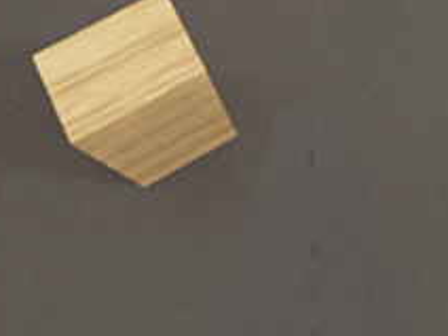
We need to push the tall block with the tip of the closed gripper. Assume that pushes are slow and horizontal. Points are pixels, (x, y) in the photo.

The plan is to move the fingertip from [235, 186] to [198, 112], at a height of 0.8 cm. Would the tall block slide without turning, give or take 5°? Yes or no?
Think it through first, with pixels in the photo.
In the photo, it goes mostly up.
The center of mass is at [152, 102]. Projected to the push's height, it's at [173, 126].
The push's line passes right of the center of mass.
Pushing up, right of the center of mass, turns it counterclockwise.
Answer: No
